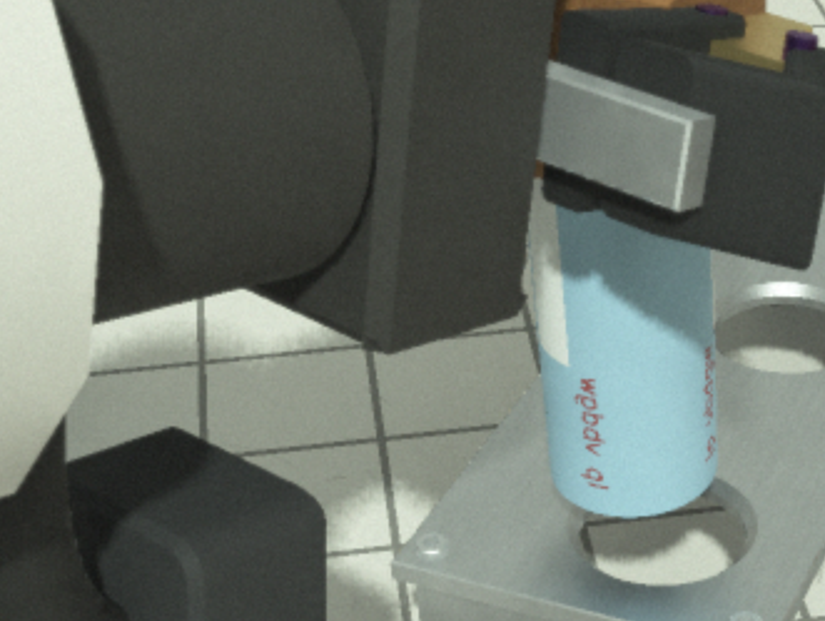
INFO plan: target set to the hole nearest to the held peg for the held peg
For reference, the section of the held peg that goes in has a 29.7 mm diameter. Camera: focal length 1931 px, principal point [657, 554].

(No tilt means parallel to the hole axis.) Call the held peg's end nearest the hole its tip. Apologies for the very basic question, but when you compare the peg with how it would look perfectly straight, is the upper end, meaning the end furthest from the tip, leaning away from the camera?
No

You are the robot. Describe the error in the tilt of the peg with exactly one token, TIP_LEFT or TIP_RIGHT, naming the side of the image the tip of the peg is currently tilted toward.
TIP_RIGHT

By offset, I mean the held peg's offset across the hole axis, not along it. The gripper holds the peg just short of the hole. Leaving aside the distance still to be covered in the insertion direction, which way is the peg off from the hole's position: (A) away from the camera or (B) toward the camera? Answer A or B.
A

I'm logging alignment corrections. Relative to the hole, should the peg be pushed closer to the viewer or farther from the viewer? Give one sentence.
It should be pushed closer to the viewer.

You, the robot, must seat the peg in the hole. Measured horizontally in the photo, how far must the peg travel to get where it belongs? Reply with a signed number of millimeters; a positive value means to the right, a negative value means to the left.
+5.0 mm
